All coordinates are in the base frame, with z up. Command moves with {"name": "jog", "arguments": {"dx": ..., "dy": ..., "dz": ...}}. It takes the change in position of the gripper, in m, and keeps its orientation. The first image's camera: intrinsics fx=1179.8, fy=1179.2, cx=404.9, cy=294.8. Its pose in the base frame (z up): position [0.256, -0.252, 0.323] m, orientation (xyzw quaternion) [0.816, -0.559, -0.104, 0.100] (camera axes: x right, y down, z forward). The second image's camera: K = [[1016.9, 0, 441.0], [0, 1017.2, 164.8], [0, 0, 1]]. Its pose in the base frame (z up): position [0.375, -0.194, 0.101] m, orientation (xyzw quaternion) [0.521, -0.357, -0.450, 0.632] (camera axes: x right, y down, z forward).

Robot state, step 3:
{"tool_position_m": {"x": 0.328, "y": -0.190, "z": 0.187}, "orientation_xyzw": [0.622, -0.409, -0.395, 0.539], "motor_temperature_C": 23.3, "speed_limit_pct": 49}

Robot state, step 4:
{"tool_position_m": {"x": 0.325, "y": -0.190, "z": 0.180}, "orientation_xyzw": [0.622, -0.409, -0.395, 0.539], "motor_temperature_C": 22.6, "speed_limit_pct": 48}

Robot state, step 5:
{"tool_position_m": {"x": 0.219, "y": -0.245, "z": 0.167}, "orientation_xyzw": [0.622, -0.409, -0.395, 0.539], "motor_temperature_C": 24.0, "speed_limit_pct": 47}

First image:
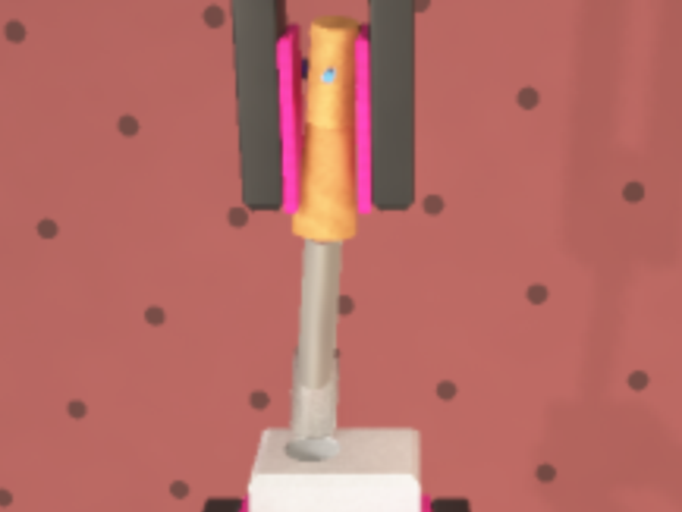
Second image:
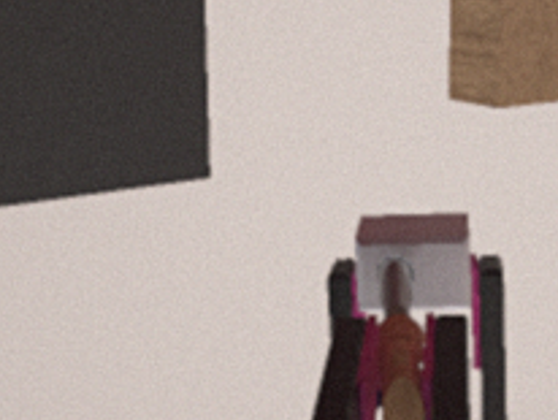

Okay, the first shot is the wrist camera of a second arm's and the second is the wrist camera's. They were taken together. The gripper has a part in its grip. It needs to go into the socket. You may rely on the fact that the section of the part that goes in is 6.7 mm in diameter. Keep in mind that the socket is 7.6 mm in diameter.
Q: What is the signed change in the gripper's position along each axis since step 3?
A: {"x": -0.109, "y": -0.055, "z": -0.020}

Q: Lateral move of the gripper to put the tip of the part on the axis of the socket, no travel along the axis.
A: {"name": "jog", "arguments": {"dx": 0.000, "dy": 0.000, "dz": 0.001}}

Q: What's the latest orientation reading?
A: [0.622, -0.409, -0.395, 0.539]
